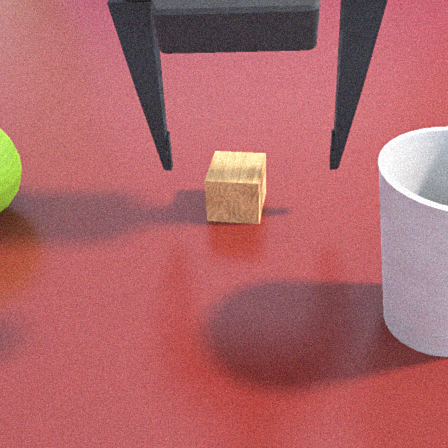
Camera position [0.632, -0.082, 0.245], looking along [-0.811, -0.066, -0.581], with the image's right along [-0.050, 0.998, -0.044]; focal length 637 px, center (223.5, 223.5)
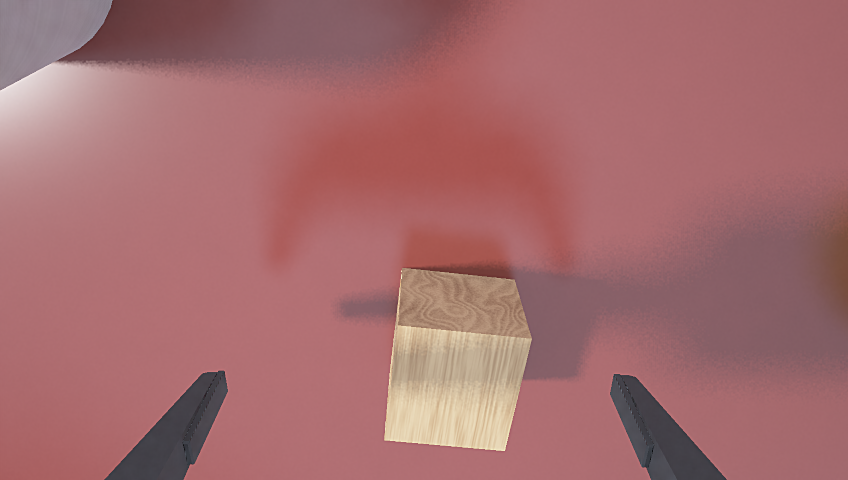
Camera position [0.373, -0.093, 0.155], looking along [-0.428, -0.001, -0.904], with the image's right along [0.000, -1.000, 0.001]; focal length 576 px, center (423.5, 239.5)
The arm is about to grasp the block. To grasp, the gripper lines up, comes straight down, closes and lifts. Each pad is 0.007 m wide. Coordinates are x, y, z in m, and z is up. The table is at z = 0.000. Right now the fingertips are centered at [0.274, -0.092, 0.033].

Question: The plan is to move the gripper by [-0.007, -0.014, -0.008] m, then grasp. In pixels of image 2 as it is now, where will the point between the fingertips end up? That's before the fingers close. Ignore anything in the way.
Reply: [470, 382]

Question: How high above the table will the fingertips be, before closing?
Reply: 0.025 m

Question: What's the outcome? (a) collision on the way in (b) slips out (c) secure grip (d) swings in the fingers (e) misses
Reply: c
